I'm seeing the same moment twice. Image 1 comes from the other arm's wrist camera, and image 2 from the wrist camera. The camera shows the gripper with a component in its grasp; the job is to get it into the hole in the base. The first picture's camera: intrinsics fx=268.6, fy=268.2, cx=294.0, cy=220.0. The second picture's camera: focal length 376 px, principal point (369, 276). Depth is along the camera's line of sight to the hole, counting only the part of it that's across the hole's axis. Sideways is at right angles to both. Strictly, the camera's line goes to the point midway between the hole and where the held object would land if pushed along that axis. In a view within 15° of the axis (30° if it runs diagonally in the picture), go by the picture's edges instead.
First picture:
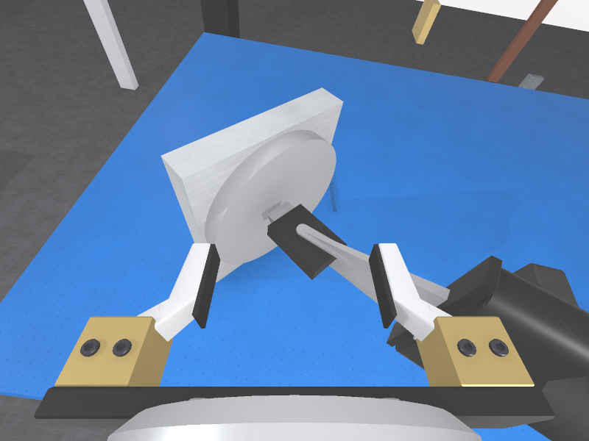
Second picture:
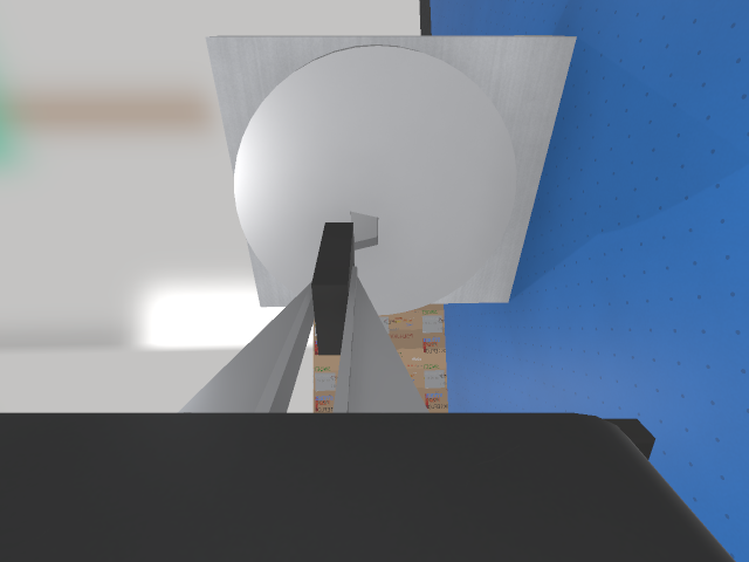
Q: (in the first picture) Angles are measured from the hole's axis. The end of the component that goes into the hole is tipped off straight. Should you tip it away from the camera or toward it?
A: toward
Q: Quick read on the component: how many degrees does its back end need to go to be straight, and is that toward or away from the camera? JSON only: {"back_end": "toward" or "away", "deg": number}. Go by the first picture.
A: {"back_end": "away", "deg": 2}
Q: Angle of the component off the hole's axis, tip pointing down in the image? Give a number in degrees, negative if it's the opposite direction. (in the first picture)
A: 1
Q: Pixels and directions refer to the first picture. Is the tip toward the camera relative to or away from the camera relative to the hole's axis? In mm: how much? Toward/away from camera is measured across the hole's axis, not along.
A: toward, 12 mm
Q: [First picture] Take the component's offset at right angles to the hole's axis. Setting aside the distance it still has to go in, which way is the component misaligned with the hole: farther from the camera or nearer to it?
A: Nearer
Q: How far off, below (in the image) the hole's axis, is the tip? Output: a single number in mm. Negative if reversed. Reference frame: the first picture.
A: -3
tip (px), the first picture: (276, 212)
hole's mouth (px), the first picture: (271, 211)
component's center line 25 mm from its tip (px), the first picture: (297, 231)
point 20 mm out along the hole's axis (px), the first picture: (286, 226)
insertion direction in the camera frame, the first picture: [-0.68, -0.65, 0.35]
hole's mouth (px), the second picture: (364, 231)
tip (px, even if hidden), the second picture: (341, 245)
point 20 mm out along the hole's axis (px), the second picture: (365, 250)
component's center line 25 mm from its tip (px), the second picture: (338, 272)
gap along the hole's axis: 10 mm
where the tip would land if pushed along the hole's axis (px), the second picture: (342, 237)
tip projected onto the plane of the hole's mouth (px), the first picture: (269, 205)
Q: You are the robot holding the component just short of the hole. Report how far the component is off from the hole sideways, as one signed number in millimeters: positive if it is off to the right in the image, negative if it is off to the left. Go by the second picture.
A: -12 mm
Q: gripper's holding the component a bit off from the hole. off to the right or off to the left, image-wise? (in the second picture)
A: to the left
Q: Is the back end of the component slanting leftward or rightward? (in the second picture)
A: It slants leftward.
